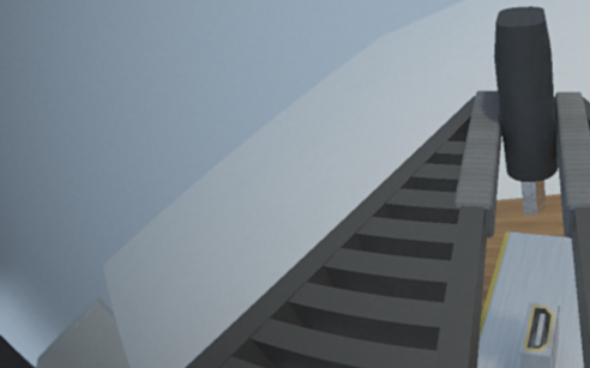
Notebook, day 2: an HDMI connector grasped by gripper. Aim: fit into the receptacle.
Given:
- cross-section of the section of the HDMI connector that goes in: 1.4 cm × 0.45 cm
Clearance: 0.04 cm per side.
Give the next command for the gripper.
Tilt the HDMI connector's back end 2° right and 4° to the near side, pivoting on its tip. Roll it 10° clockwise, as seen from its back end. Shift the HDMI connector 3.0 mm to the near side. Then push it straight in.
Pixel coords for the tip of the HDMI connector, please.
(535, 194)
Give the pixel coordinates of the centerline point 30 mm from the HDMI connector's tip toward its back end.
(524, 65)
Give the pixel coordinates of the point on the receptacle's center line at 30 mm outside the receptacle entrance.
(537, 269)
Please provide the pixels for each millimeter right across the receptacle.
3.5
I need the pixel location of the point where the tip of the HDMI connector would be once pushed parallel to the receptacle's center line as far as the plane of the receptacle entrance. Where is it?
(539, 319)
